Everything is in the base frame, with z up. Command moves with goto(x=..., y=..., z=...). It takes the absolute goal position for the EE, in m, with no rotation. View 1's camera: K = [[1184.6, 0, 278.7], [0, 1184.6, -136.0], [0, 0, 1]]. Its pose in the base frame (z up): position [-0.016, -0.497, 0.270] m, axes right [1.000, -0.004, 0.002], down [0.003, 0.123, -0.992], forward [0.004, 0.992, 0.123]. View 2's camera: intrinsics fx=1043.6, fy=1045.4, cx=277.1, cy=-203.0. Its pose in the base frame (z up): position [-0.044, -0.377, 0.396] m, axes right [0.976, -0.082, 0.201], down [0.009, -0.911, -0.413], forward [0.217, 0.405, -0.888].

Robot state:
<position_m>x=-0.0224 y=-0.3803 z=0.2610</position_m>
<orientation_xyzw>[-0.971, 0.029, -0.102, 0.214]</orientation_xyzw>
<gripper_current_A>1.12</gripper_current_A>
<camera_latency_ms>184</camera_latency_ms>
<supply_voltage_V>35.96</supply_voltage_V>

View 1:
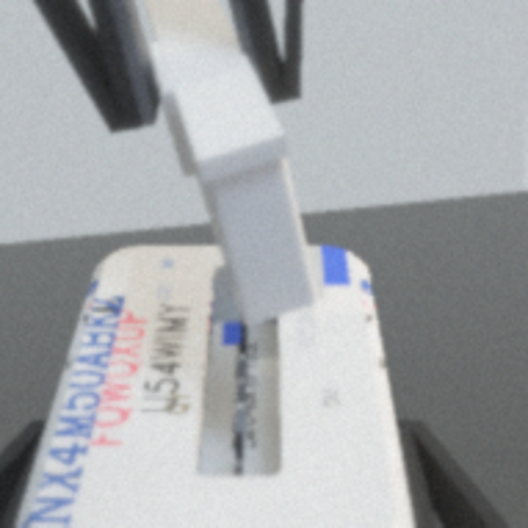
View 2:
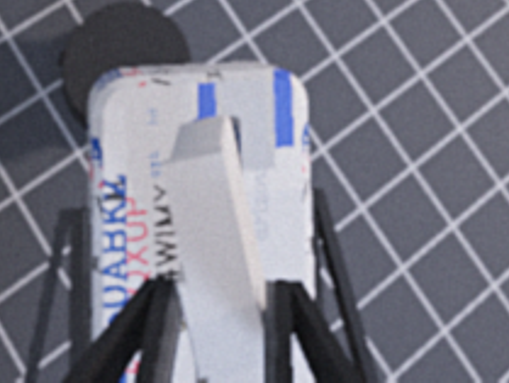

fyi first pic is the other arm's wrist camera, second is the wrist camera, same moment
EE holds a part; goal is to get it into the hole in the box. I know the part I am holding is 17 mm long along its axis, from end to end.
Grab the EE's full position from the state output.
x=-0.0224 y=-0.3803 z=0.2610
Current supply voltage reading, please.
35.96 V
